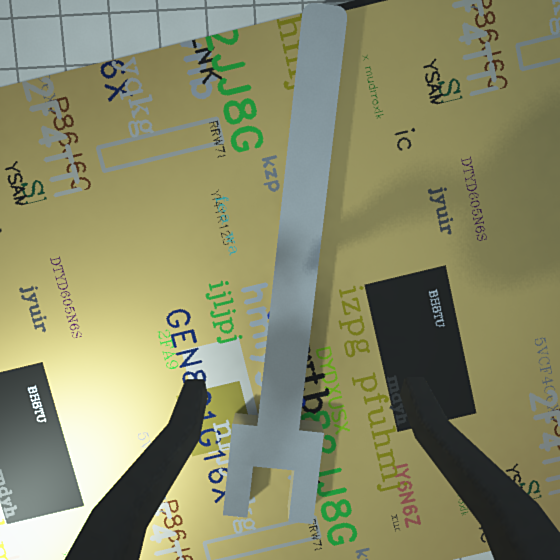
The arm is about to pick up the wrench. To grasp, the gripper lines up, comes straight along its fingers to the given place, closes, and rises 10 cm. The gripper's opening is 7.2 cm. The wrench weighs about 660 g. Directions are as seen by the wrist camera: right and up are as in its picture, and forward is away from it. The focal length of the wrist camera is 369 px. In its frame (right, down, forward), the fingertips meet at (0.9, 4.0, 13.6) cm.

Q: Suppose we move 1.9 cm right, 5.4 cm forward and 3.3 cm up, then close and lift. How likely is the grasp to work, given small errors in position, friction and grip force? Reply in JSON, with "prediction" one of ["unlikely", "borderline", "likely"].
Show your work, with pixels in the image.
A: Open fingertips: (263, 293) and (403, 292)
Their height above the table: 1.0 cm
Way in: clear.
The fingers overlap it by 0.6 cm from their tips.
Width at the pads: 2.2 cm
Once gripped, the pads press on it head-on.
Weight: about 660 g
Center of mass: (292, 296)
The pads can hold that.
Answer: {"prediction": "likely"}
